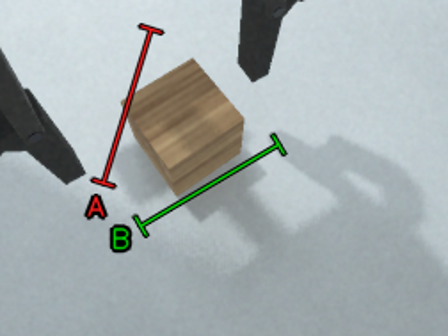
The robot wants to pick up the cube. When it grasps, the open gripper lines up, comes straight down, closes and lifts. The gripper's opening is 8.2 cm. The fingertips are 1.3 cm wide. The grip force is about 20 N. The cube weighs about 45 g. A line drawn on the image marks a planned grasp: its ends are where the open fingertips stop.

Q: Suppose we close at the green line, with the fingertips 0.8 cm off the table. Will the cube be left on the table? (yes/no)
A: yes
